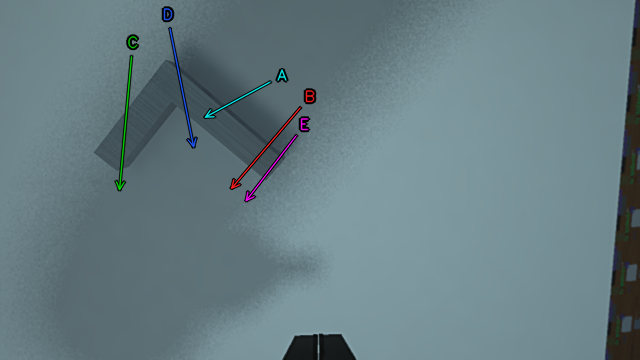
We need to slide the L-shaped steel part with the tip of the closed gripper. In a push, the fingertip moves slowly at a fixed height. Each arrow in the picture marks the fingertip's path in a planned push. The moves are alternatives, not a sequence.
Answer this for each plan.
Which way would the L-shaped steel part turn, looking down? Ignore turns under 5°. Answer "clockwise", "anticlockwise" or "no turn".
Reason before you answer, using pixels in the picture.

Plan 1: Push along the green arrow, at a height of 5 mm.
Center of mass: (189, 123)
Path: (131, 56) to (119, 189)
Looking along the push, its line passes 43 mm right of the center of mass.
Pushing on the right turns it counterclockwise.
Answer: anticlockwise

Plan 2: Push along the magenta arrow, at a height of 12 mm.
Center of mass: (189, 123)
Path: (296, 135) to (246, 200)
Looking along the push, its line passes 61 mm left of the center of mass.
Pushing on the left turns it clockwise.
Answer: clockwise

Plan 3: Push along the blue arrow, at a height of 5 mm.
Center of mass: (189, 123)
Path: (169, 28) to (193, 146)
Looking along the push, its line passes 1 mm right of the center of mass.
The fingertip meets that side 35° from head-on, so it slides along it, and the force ends up right of the center of mass.
That turns it counterclockwise.
Answer: anticlockwise
